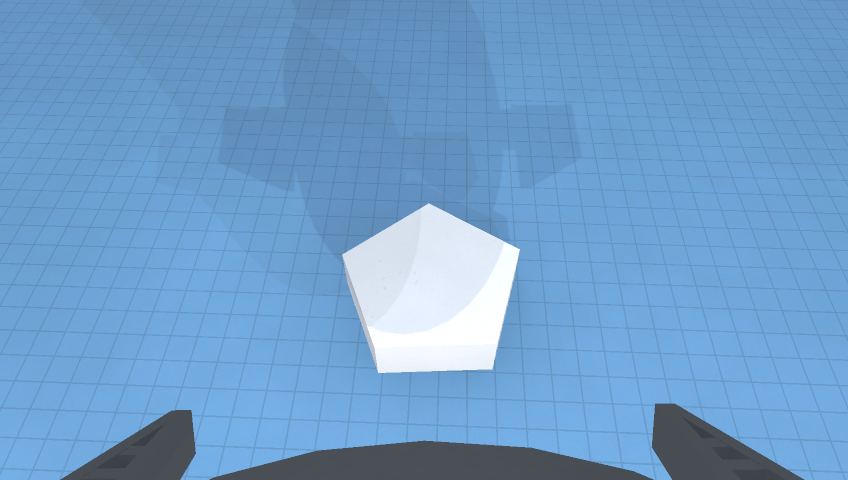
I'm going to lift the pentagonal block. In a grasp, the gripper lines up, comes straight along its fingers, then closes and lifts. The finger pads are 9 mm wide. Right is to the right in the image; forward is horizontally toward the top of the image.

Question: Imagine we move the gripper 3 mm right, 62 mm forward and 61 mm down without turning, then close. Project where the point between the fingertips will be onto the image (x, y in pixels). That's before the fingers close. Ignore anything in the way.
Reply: (434, 313)

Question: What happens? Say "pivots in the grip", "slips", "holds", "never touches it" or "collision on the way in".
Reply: never touches it
